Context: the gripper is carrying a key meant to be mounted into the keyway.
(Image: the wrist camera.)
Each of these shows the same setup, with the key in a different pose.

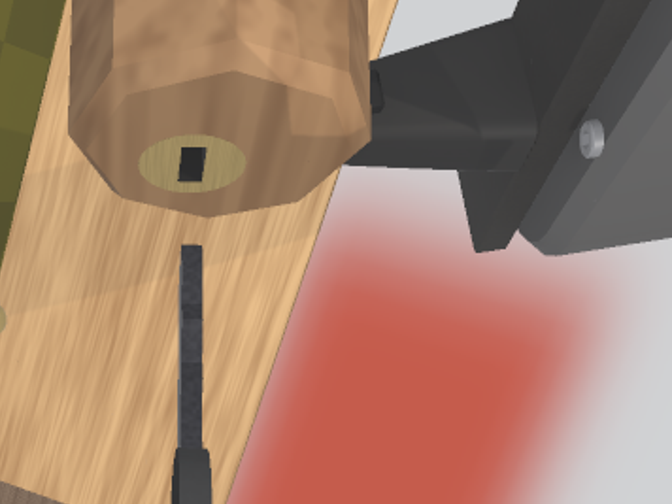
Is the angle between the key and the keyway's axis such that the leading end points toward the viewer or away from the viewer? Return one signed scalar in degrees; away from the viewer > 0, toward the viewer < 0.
0
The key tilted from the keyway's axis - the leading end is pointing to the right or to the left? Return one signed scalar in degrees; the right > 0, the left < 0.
0
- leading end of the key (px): x=191, y=249
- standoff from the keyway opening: 11.6 mm

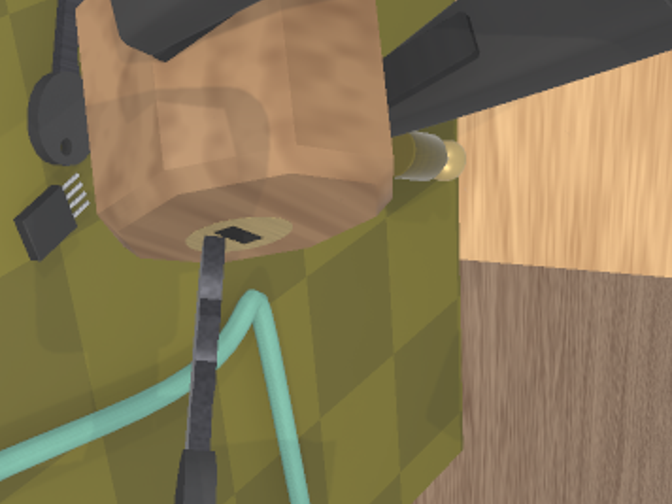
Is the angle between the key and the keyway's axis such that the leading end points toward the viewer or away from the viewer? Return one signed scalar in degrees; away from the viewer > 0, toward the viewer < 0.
6
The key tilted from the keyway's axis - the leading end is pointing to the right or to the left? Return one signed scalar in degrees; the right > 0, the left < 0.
10
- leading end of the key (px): x=214, y=239
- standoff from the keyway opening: 2.1 mm
